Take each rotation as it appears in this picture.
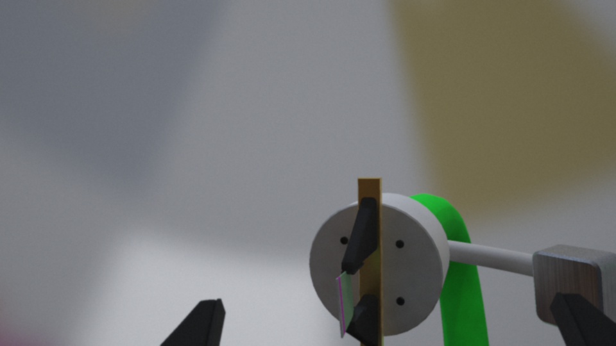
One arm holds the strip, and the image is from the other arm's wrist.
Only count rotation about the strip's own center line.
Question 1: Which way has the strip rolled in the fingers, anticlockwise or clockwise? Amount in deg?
Anticlockwise, 6 deg
